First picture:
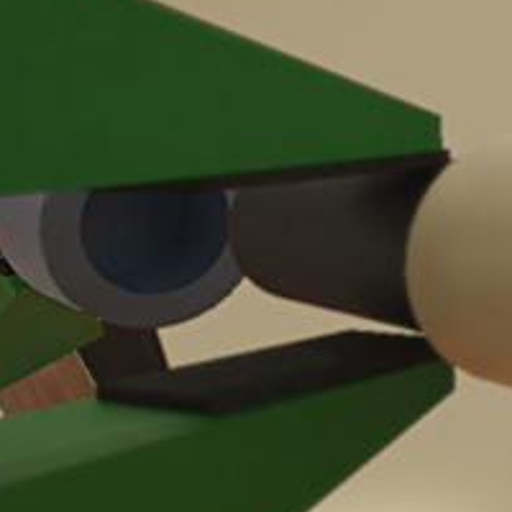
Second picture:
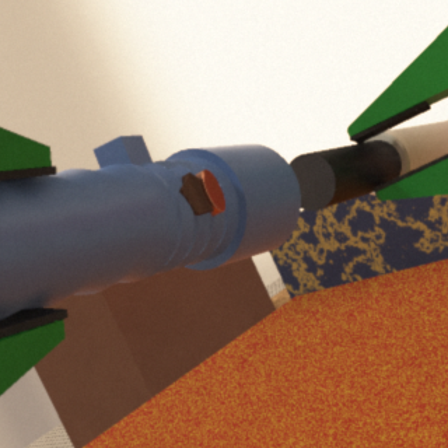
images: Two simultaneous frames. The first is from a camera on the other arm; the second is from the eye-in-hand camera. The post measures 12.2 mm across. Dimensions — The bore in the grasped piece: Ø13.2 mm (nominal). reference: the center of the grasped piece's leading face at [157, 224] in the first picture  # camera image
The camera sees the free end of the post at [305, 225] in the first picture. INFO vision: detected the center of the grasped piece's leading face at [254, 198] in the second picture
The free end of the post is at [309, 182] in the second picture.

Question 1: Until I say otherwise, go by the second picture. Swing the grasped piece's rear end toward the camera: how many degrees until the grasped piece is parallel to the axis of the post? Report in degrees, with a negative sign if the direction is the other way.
0.4

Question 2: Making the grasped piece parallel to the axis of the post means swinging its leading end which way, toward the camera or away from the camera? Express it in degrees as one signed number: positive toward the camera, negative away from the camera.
-0.4

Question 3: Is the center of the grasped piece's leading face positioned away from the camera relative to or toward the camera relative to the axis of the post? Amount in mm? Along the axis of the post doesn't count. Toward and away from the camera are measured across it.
3.5 mm toward

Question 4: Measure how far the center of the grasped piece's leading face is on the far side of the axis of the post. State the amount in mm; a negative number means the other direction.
-3.5

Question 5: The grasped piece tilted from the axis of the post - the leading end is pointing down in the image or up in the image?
Down

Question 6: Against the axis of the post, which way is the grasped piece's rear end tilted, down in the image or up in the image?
Up

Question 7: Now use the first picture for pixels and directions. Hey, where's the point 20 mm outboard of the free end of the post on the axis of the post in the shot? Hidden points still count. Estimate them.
[219, 213]

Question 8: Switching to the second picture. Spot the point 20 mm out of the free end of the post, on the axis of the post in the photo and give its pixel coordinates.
[258, 195]

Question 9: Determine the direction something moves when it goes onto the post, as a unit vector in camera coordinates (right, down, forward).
[0.44, -0.11, 0.89]

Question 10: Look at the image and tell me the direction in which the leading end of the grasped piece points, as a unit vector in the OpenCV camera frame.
[0.45, -0.07, 0.89]

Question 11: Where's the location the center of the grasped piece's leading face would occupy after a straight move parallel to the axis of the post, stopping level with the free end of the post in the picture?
[324, 180]

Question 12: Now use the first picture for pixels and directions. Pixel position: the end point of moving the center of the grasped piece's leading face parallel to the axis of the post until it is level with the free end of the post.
[263, 243]

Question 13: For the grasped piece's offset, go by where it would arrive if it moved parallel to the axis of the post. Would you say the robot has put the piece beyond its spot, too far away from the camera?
No

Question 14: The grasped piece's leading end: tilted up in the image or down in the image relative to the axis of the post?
Down

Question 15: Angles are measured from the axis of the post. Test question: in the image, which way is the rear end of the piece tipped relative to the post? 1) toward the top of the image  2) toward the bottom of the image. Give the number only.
1
